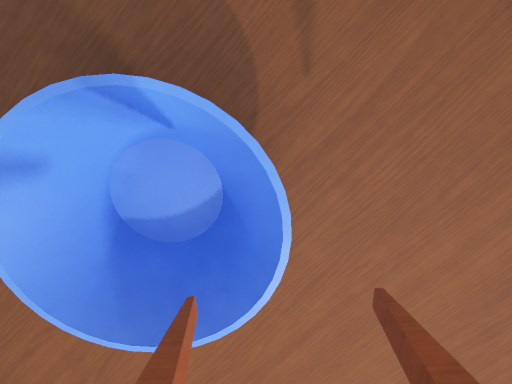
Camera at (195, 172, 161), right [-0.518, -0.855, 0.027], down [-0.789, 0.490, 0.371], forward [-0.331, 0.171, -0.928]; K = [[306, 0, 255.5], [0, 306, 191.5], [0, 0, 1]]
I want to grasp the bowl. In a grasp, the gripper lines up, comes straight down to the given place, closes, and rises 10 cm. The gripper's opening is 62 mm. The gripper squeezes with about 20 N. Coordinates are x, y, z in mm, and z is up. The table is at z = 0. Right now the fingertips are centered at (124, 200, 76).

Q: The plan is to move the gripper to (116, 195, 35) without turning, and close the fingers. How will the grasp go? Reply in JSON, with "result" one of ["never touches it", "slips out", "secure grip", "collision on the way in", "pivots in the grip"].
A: {"result": "pivots in the grip"}

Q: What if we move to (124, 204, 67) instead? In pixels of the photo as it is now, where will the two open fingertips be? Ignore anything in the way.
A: (191, 291) and (354, 284)

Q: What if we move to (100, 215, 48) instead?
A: (208, 311) and (341, 305)
